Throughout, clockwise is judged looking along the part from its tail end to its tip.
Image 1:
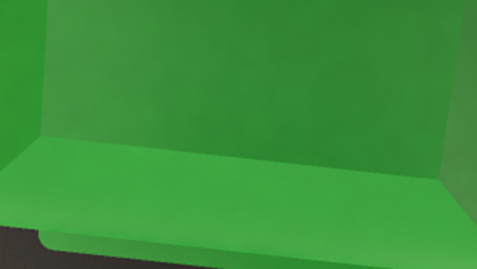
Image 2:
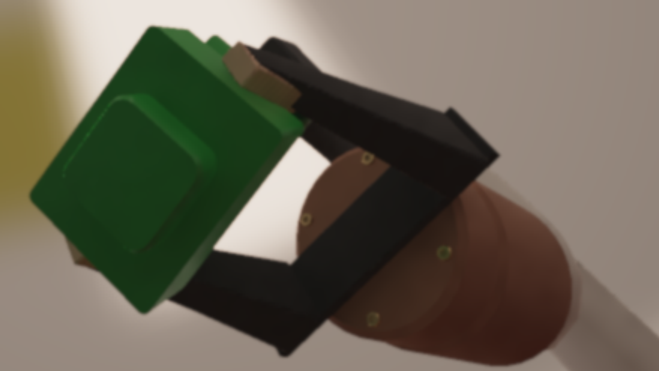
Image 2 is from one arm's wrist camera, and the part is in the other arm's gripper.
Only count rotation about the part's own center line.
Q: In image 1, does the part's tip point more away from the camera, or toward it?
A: away
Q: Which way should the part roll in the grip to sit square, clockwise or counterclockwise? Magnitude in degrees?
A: 6.2° counterclockwise
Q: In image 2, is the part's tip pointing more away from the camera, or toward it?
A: toward
